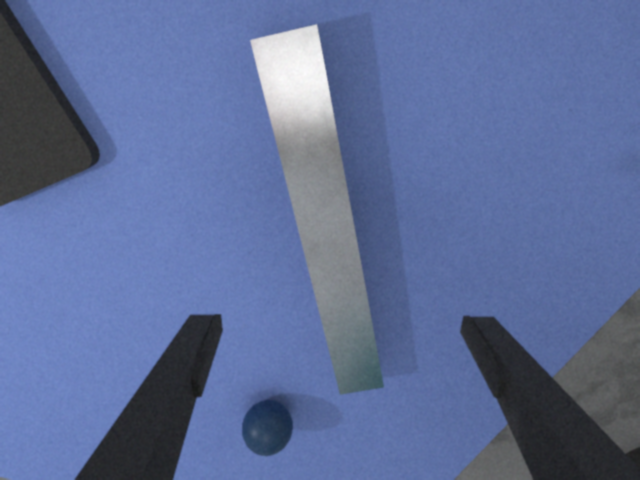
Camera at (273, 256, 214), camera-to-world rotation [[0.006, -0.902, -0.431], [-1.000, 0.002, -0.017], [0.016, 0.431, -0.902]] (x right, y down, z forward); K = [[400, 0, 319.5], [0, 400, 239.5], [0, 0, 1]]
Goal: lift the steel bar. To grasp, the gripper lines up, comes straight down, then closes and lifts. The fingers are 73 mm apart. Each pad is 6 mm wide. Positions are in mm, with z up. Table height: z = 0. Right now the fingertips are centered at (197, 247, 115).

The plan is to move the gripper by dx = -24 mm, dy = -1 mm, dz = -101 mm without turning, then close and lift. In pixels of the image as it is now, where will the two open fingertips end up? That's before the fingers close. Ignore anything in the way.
(266, 245) and (396, 246)

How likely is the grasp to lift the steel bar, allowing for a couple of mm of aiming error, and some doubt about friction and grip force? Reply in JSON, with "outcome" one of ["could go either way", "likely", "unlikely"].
{"outcome": "likely"}
